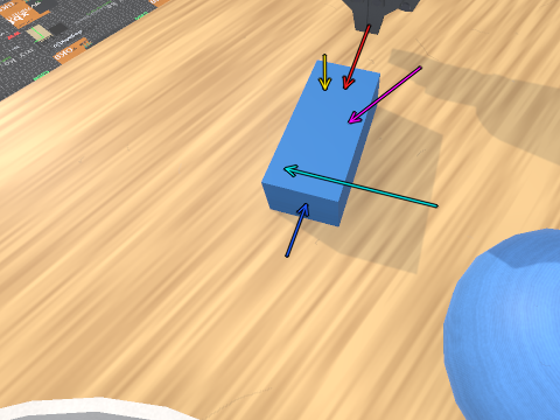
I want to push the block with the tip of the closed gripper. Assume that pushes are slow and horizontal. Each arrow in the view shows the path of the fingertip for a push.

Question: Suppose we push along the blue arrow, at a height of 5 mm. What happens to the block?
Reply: It slides along with almost no turn.

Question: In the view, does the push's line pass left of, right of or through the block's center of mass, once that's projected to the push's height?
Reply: Through it

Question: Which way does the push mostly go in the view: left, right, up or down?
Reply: up

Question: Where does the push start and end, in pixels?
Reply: From [286, 255] to [306, 204]
